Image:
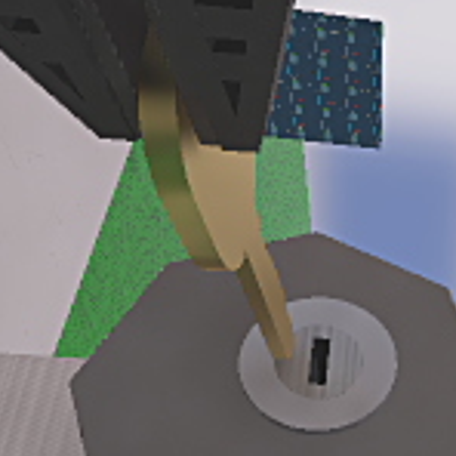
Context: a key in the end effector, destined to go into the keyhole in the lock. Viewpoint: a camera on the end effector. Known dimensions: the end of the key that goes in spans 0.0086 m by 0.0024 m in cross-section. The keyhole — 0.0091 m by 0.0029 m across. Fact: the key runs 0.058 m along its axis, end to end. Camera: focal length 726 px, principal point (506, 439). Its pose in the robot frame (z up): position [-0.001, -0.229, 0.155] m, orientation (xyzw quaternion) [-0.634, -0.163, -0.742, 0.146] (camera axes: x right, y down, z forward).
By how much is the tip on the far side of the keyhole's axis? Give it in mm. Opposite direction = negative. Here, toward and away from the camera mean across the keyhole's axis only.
4
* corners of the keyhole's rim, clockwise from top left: (313, 337), (330, 338), (325, 385), (307, 383)
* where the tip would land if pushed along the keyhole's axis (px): (286, 347)
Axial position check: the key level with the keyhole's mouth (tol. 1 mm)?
yes
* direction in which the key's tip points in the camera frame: [-0.07, 0.42, 0.91]
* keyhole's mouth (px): (319, 360)
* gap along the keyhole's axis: 0 mm
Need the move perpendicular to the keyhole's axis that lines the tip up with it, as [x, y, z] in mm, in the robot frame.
[0.0, -2.2, 5.6]
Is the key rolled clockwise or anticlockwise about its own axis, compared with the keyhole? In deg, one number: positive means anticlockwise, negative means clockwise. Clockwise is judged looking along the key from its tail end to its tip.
2
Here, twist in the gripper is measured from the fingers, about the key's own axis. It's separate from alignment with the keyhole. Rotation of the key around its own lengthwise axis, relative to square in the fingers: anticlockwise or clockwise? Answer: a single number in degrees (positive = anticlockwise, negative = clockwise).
5
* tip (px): (286, 346)
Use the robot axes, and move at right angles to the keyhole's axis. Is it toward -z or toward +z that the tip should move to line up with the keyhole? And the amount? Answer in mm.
+z, 6 mm
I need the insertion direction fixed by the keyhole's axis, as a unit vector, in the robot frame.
[1.00, 0.00, 0.00]
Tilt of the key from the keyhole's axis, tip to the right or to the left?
right
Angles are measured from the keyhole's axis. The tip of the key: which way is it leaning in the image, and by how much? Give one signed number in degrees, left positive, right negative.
-5°
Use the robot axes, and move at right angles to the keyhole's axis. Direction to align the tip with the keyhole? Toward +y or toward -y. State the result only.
-y
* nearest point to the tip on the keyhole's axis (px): (319, 360)
